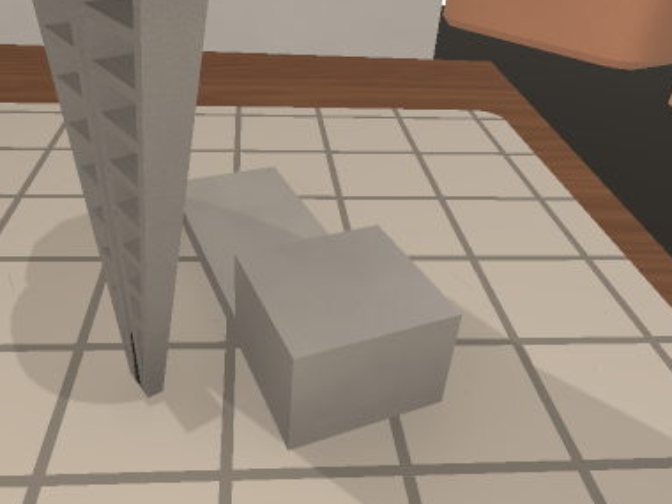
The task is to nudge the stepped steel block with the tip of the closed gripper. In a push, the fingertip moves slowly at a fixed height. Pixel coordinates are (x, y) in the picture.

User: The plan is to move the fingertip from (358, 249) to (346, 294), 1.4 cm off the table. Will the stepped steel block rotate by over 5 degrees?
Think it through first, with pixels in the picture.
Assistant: In the picture, it goes mostly down.
The center of mass is at (304, 289).
The push's line passes right of the center of mass.
Pushing down, right of the center of mass, turns it clockwise.
Answer: Yes.
